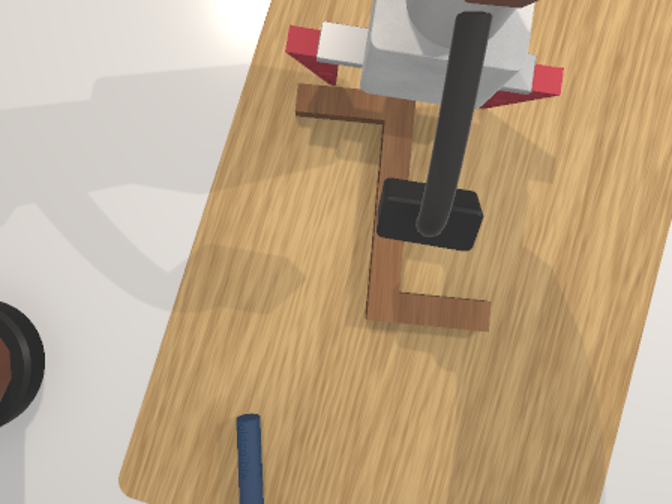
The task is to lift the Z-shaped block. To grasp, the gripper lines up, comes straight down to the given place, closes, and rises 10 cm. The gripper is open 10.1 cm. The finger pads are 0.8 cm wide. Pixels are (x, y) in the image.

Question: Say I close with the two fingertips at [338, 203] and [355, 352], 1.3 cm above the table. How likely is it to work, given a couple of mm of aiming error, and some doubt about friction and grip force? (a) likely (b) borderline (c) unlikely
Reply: c
